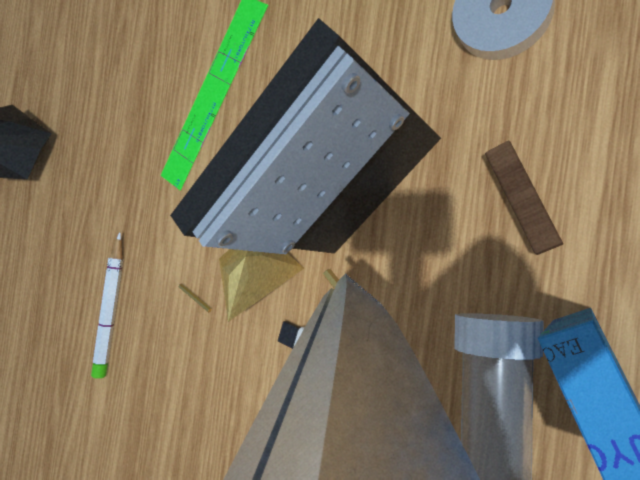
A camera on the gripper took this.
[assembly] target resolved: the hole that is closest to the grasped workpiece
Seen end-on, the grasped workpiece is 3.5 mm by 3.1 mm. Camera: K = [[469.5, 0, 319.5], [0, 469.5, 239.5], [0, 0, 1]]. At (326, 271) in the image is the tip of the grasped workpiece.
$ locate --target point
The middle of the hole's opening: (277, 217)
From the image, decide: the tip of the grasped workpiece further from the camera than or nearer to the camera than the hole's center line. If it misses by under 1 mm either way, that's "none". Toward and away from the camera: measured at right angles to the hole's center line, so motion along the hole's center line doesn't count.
Further

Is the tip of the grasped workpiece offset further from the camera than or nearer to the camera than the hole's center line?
Further

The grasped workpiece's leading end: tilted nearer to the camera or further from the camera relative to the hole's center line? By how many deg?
Can't tell exactly from this view: somewhere between 7° nearer and 21° further. A closer look or another angle would help.

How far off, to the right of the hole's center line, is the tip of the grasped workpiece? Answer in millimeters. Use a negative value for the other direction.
1.3

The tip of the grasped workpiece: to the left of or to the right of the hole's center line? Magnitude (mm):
1.3 mm right

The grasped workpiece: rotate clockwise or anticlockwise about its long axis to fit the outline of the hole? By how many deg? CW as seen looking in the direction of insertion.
Unclear from this view: somewhere between 6° clockwise and 40° anticlockwise. A closer look or another angle would help.
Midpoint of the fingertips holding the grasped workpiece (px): (352, 297)
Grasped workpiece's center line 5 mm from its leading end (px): (335, 282)
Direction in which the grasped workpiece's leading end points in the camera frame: [-0.58, -0.70, 0.40]
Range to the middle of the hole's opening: 17.4 cm
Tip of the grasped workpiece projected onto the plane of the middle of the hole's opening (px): (281, 216)
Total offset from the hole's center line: 2.4 mm
